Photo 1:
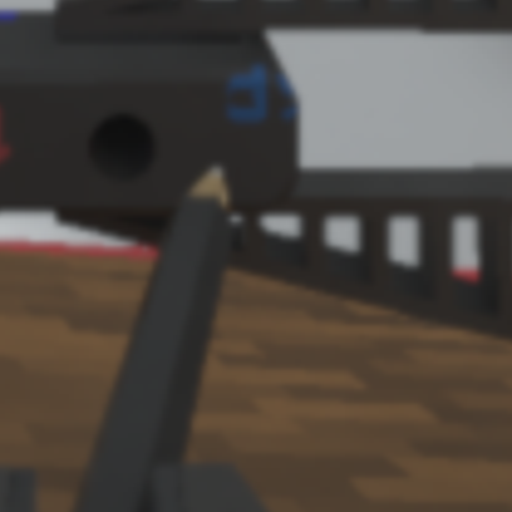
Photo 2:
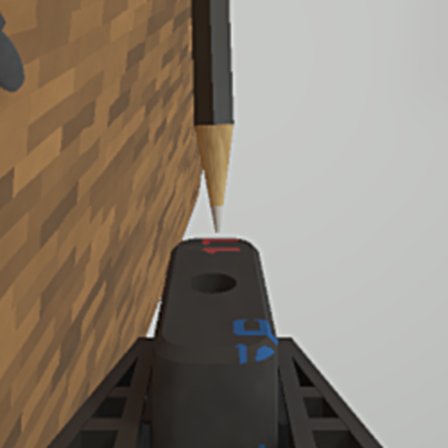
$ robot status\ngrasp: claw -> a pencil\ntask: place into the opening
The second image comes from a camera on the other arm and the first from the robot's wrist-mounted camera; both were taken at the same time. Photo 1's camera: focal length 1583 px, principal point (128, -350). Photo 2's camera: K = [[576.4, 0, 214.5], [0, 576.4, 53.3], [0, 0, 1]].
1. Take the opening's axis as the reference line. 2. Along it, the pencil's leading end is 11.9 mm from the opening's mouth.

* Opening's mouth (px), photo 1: (122, 147)
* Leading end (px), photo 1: (216, 170)
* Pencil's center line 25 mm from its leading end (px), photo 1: (192, 258)
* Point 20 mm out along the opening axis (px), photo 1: (125, 203)
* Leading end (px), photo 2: (217, 232)
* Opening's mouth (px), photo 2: (212, 282)
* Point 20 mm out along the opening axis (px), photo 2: (212, 163)
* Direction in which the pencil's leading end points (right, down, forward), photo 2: [0.03, 0.99, -0.15]
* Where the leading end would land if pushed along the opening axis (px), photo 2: (217, 311)
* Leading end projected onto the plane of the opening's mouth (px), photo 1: (208, 140)
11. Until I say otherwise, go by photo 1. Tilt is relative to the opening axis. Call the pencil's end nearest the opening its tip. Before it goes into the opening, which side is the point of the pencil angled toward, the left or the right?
It's angled toward the right.
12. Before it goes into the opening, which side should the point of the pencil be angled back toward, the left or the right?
It should be angled back toward the left.
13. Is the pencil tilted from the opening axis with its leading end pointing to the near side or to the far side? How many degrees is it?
0 degrees
